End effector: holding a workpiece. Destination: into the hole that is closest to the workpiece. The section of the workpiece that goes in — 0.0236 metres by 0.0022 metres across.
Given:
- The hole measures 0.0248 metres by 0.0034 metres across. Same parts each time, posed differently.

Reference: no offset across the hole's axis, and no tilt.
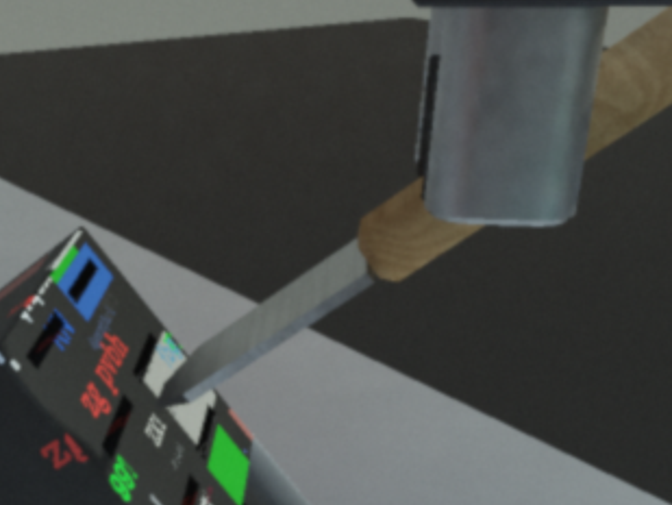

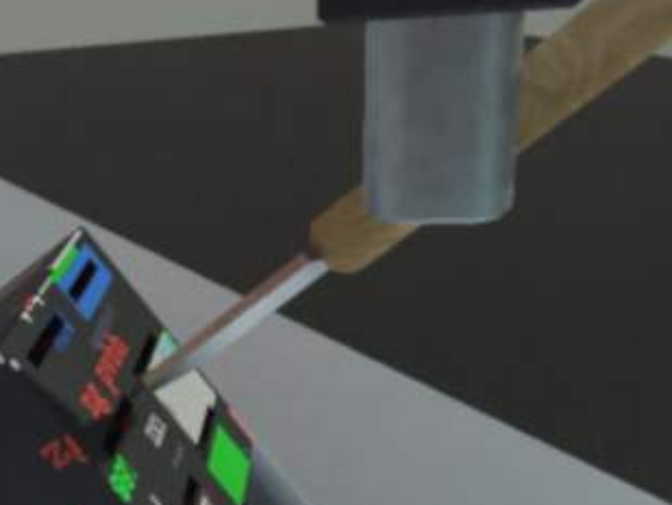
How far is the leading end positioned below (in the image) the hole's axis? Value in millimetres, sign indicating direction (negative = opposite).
-2
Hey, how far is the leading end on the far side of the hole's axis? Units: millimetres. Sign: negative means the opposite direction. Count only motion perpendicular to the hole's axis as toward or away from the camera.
6
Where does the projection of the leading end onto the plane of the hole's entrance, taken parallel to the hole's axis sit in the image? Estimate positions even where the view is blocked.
(120, 408)

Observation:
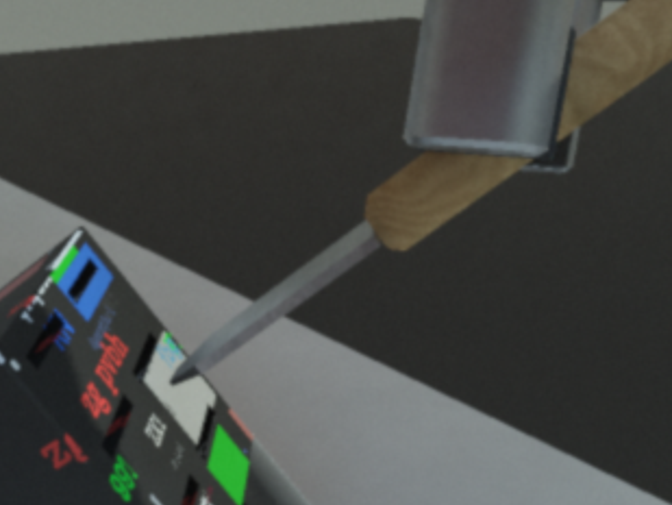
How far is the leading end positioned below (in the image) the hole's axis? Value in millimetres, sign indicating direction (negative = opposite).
-2
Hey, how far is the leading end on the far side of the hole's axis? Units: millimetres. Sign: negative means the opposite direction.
4
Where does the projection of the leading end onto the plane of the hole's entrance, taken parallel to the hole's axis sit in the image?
(121, 413)

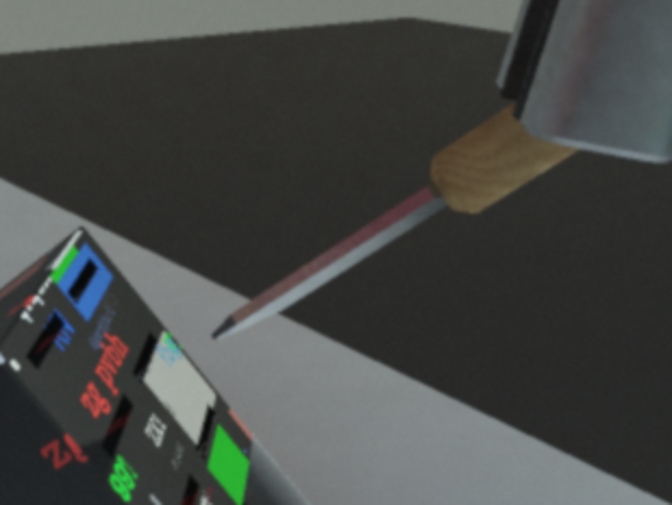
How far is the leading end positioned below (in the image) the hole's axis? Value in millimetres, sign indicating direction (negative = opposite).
-3
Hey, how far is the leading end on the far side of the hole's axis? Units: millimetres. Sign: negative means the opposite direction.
-1
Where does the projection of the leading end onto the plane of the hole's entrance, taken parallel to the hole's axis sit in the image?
(107, 412)

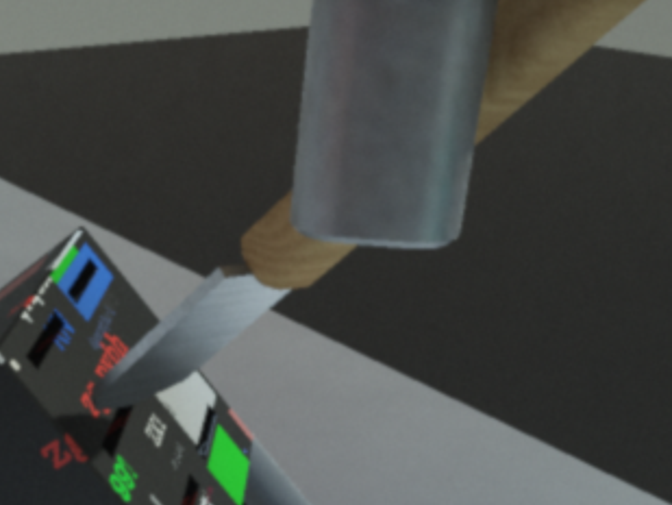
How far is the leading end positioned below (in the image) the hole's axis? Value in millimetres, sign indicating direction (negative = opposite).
-3
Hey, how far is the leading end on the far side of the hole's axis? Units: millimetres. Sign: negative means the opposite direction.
-4
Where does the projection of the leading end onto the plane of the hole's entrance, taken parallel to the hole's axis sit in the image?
(101, 414)

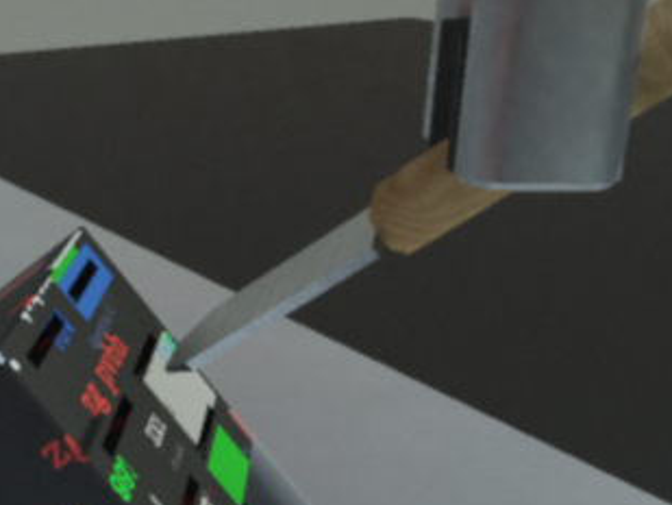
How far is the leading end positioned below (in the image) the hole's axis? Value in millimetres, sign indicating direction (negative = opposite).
-5
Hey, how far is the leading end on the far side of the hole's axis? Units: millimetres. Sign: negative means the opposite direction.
-1
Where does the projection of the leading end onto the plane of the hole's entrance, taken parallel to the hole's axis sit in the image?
(102, 406)
